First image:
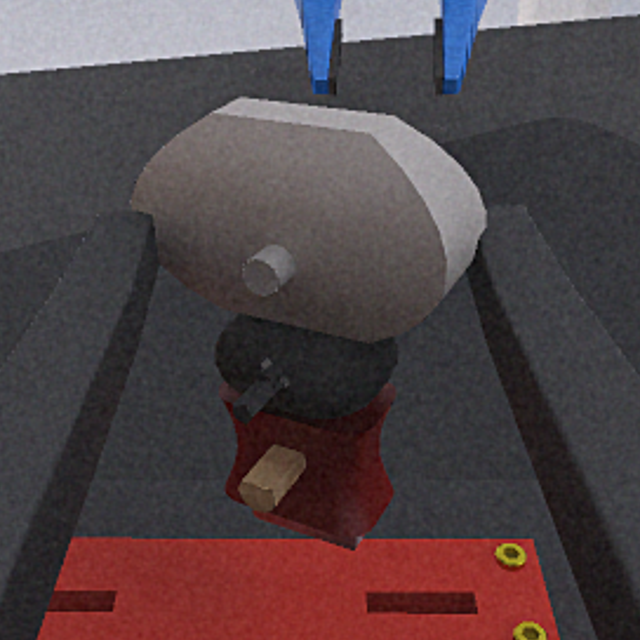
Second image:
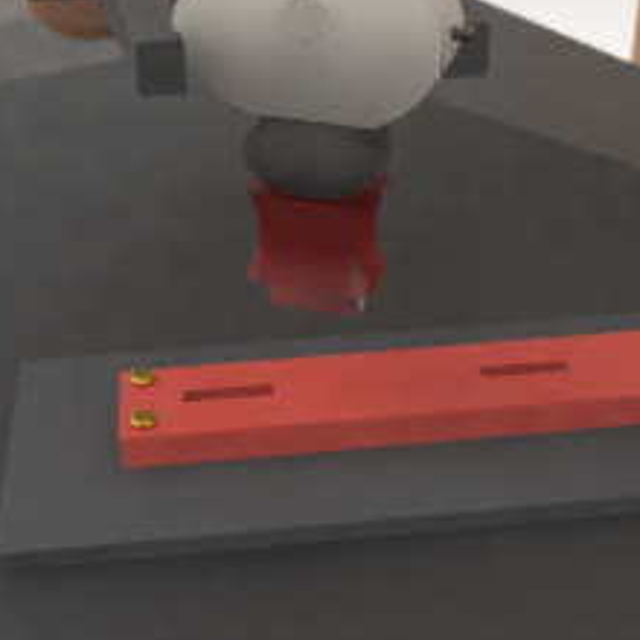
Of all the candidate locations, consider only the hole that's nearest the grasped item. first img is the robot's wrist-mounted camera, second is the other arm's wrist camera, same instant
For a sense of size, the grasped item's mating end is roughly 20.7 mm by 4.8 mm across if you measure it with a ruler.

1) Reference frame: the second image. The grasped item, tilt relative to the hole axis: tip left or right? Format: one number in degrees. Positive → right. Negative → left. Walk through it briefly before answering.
Tip at (317, 305)
50 mm back along its center line: (317, 83)
If it were straight, that would be at (313, 76)
The difference has a component of 3.1 px right
At about 5.07 px/mm, that's 3.1 / 5.07 = 0.6 mm
Its tail end leans asin(0.6 / 50) = 1° that way, so its tip points left
Answer: -1

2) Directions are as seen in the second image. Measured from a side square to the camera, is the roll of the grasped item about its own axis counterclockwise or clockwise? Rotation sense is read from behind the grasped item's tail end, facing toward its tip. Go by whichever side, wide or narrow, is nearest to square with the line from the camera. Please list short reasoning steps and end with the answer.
Across its tip, its midline runs from (275, 298) to (359, 312)
Square to the camera, that would run from (272, 305) to (361, 305)
So it's rolled about 19° clockwise
Answer: Clockwise

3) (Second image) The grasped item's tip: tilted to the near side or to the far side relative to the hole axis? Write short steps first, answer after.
If it were straight, the grasped item would be seen about 64° from end-on
It's seen about 60° from end-on
Its tail end leans 64 - 60 = 4° to the near side, so its tip points to the far side
Answer: Far side

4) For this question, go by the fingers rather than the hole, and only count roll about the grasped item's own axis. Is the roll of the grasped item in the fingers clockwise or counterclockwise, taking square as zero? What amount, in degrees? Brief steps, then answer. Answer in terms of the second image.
Across its tip, its midline runs from (275, 298) to (359, 312)
Square in the fingers, that would run from (273, 308) to (361, 302)
So it's rolled about 26° clockwise
Answer: Clockwise, 26°

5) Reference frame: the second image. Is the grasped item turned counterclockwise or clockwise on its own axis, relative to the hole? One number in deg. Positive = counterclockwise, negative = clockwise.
-26

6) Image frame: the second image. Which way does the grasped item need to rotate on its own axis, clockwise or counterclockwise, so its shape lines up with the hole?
Counterclockwise

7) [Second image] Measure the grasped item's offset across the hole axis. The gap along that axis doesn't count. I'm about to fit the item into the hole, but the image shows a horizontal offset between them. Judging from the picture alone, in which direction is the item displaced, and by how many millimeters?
Right, 21.1 mm.

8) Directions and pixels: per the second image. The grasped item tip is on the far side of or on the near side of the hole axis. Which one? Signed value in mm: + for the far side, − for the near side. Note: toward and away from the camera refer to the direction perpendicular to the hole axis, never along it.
1.9

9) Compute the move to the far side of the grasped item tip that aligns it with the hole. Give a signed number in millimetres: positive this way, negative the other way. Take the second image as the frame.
-1.9
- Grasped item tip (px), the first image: (309, 526)
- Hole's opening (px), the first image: (421, 602)
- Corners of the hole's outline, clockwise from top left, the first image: (365, 591), (474, 592), (478, 613), (367, 613)
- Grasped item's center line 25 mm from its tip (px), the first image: (307, 411)
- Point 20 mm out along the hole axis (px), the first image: (426, 526)
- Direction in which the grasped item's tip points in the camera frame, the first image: [0.03, 0.91, 0.42]
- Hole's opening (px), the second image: (227, 392)
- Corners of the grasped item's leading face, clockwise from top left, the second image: (279, 293), (362, 307), (356, 317), (272, 303)
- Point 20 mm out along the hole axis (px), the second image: (221, 313)
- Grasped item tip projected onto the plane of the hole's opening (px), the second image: (318, 385)
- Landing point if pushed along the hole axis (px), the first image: (310, 602)
